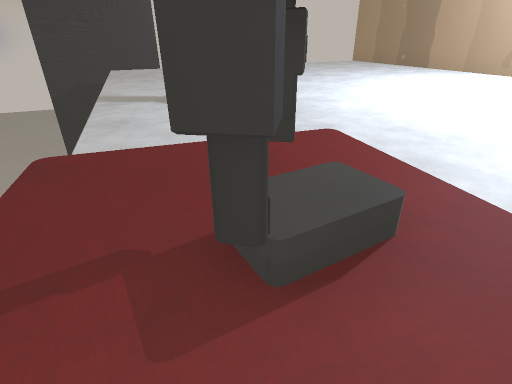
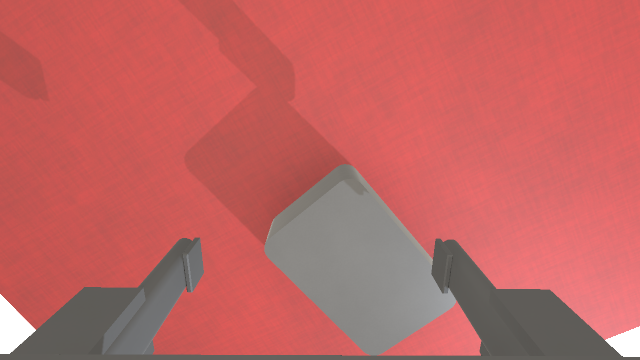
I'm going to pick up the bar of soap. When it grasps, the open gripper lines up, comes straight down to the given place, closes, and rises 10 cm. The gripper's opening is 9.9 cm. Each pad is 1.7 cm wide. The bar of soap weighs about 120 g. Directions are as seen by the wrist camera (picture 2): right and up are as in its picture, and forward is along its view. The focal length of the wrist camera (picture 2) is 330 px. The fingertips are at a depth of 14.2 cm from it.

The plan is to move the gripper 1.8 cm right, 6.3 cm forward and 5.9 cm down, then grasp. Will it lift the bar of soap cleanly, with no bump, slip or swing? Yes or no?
No

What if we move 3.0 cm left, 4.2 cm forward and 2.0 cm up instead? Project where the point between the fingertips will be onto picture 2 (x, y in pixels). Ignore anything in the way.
(263, 202)

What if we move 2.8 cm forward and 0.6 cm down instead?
(318, 255)

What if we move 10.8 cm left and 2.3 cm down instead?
(67, 309)
